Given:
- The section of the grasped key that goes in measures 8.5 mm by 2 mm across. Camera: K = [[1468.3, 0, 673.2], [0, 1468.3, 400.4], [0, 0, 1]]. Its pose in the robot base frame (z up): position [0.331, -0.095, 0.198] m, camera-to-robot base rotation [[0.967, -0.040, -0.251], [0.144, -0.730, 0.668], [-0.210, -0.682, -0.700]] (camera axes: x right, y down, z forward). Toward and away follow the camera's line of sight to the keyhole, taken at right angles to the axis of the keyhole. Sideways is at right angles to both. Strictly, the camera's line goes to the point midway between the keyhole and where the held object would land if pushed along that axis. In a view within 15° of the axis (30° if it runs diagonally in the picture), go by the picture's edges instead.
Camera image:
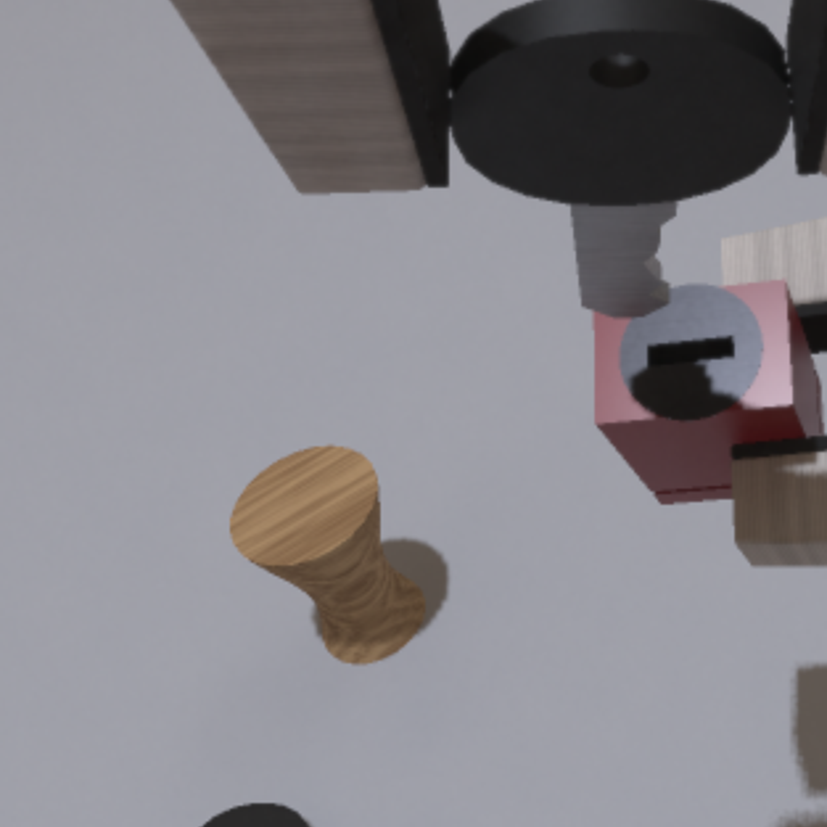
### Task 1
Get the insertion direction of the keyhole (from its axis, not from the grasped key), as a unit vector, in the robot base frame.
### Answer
[-0.04, 0.41, -0.91]
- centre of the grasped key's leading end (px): (628, 307)
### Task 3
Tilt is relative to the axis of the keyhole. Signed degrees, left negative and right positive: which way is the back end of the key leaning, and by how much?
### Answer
+11°
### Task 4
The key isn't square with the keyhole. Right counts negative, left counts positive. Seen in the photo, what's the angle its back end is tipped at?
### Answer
-11°
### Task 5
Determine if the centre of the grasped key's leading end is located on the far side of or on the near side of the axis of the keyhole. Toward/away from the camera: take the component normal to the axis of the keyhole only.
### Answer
far side
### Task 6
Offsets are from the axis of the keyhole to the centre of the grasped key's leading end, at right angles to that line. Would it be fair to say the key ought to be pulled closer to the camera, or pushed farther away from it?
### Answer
pulled
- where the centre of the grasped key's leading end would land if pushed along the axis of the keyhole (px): (651, 346)
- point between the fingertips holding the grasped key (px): (621, 113)
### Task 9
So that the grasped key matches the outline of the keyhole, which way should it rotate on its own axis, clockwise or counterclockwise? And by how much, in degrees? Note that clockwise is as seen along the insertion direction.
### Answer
clockwise, 1°
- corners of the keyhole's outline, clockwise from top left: (647, 345), (733, 335), (734, 357), (647, 366)
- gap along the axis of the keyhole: 9.8 mm
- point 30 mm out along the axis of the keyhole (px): (615, 215)
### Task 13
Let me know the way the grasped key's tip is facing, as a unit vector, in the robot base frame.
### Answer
[-0.26, 0.38, -0.89]
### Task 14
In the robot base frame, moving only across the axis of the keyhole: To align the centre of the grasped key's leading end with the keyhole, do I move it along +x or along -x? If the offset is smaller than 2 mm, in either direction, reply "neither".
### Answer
+x
